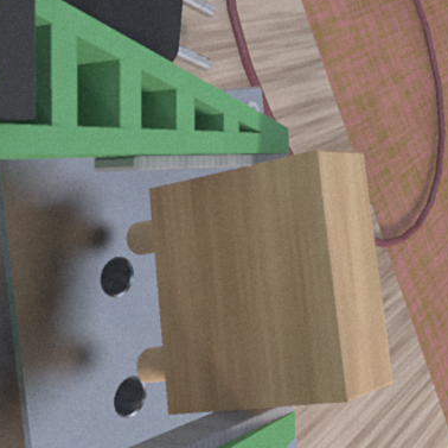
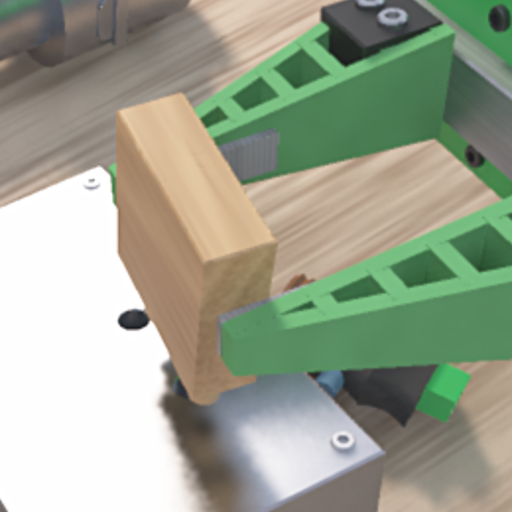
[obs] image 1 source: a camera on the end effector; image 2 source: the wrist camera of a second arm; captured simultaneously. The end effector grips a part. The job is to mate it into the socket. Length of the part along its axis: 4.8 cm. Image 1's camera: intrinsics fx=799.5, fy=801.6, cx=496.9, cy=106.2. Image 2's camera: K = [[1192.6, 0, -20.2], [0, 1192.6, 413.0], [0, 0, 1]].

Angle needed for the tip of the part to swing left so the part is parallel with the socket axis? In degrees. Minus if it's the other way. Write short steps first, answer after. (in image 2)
Tip at (180, 349)
30 mm back along its center line: (187, 245)
If it were straight, that would be at (175, 231)
The difference has a component of 11.3 px right
At about 5.74 px/mm, that's 11.3 / 5.74 = 2.0 mm
Its rear end leans asin(2.0 / 30) = 4° that way, so its tip points left
=> -4
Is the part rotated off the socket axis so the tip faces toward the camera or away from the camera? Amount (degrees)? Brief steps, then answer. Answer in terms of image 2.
Tip at (180, 349)
30 mm back along its center line: (187, 245)
If it were straight, that would be at (175, 231)
The difference has a component of 14.1 px toward the camera
At about 3.66 px/mm, that's 14.1 / 3.66 = 3.9 mm
Its rear end leans asin(3.9 / 30) = 7° that way, so its tip points away from the camera
=> 7 deg away
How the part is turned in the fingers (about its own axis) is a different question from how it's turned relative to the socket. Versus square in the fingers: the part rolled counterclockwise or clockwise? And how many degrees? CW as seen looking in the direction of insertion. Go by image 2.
2 deg clockwise
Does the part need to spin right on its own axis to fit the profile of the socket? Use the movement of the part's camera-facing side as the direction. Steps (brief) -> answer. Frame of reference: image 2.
Across its tip, its midline runs from (166, 354) to (194, 345)
Matched to the socket, that would run from (167, 355) to (193, 343)
So it's rolled about 9° left
=> Yes
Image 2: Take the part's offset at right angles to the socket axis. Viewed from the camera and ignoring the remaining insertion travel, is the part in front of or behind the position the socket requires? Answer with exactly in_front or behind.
in_front
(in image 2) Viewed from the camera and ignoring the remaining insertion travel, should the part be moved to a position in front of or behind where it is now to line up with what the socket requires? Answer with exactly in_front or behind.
behind
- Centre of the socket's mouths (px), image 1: (124, 336)
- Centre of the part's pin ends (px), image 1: (143, 301)
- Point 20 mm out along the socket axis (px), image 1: (205, 342)
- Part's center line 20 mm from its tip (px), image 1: (225, 288)
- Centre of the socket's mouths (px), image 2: (162, 351)
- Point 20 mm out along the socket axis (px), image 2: (157, 278)
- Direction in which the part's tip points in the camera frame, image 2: [0.10, 0.57, 0.82]
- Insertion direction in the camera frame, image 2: [0.15, 0.67, 0.73]
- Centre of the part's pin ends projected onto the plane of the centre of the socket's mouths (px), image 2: (181, 371)
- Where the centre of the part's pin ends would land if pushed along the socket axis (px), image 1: (118, 300)
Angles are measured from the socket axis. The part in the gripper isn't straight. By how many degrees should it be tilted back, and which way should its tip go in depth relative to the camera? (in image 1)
3°, tip toward the camera
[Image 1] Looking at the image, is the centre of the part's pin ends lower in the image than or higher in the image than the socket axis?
Higher
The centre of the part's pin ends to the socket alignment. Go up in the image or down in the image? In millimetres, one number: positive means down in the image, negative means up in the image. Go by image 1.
6.5
